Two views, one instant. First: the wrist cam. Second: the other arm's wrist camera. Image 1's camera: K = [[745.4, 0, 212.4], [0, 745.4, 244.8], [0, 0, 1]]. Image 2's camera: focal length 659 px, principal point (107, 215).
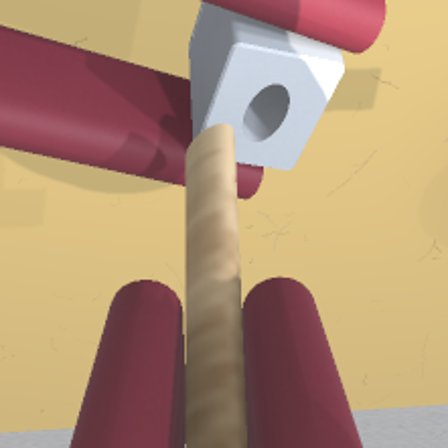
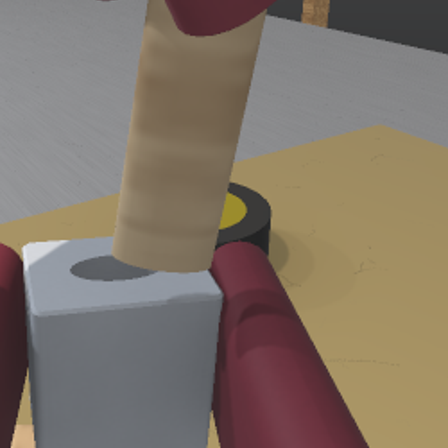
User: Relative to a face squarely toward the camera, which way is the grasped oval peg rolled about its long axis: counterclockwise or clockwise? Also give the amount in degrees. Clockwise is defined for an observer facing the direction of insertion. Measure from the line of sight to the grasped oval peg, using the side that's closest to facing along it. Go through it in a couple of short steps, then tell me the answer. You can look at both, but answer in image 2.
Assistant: Across its leading end, its midline runs from (112, 253) to (209, 264)
Square to the camera, that would run from (113, 249) to (210, 268)
So it's rolled about 8° counterclockwise
=> counterclockwise, 8 deg

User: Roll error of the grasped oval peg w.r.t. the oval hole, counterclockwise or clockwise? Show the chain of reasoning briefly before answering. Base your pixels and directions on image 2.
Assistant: Across its leading end, its midline runs from (112, 253) to (209, 264)
Matched to the oval hole, that would run from (113, 258) to (207, 259)
So it's rolled about 12° clockwise
=> clockwise

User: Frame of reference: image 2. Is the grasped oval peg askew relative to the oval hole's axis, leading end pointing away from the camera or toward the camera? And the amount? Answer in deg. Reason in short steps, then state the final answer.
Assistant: If it were straight, the grasped oval peg would be seen about 60° from end-on
It's seen about 62° from end-on
Its rear end leans 62 - 60 = 2° away from the camera, so its leading end points toward the camera
=> toward, 2 deg

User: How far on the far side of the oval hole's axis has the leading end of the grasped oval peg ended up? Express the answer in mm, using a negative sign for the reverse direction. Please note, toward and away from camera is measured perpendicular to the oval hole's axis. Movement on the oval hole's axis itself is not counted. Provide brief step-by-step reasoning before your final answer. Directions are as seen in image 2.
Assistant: Image 2: leading end at (161, 258), oval hole at (117, 267)
Image 1: leading end at (209, 146), oval hole at (265, 114)
Let g be the gap along the axis, d the offset away from image 2's camera, and s the offset to the right in image 2
s ≈ 5.3 mm
In image 2 it looks 1.1 mm out along the axis: 0.86 g + 0.51 d - 0.02 s = 1.1
In image 1 it looks -9.0 mm across the axis (right is positive): 0.78 d - 0.63 s = -9.0
Solving: g = 5.7 mm, d = -7.3 mm
=> -7.3

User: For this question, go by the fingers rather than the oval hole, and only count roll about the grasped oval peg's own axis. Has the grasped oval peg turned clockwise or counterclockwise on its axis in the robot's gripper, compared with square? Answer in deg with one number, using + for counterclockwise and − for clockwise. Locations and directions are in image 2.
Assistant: -28

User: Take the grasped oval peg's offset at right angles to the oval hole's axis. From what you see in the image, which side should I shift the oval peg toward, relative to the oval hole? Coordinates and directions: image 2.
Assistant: The left
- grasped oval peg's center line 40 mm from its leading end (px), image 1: (214, 404)
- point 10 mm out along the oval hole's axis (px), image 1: (272, 161)
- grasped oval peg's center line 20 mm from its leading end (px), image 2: (192, 86)
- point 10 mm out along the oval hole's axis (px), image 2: (118, 195)
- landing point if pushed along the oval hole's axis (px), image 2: (158, 300)
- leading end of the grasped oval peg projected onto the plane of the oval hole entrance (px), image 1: (207, 120)

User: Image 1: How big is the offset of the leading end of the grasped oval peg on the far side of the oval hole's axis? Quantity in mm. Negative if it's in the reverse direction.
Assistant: 0.0
